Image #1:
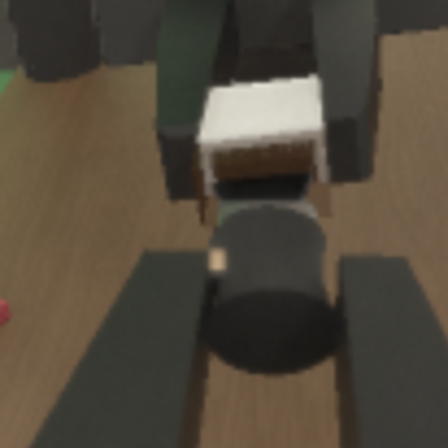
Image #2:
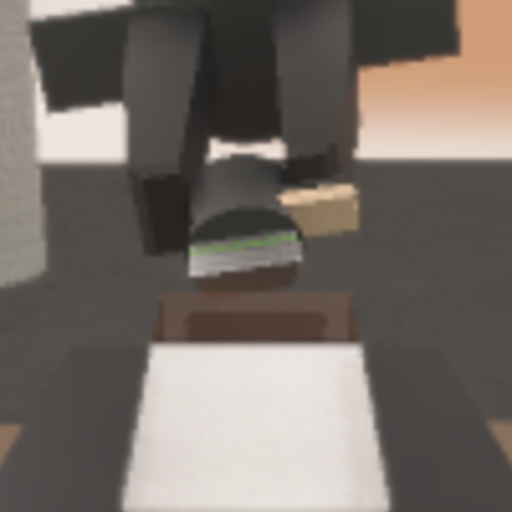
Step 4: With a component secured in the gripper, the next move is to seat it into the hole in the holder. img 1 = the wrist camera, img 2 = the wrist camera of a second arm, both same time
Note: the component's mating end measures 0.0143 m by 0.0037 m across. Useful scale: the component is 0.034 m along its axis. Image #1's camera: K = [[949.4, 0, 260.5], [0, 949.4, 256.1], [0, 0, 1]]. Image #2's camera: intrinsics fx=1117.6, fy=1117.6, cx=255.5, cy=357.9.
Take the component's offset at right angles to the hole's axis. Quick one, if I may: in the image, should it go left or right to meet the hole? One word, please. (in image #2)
right
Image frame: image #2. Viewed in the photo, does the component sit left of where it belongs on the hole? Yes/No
Yes
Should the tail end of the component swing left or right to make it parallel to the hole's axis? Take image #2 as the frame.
Right
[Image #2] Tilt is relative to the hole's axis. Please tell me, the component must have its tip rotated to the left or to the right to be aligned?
To the left.
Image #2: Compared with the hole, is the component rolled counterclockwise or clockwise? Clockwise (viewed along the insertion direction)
Clockwise
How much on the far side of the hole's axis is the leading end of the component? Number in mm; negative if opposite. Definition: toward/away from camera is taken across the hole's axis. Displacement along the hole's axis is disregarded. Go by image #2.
-1.6
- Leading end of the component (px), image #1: (265, 213)
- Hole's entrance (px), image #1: (262, 192)
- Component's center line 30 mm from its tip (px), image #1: (272, 314)
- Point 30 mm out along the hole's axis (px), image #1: (257, 281)
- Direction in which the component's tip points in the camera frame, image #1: [-0.02, -0.45, 0.89]
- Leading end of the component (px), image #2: (247, 281)
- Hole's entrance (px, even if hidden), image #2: (256, 334)
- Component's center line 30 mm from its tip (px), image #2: (239, 201)
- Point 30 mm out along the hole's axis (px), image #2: (256, 240)
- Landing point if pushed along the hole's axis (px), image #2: (247, 321)
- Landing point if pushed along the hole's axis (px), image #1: (267, 182)
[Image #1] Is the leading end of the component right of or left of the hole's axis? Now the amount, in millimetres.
Right, 0.7 mm
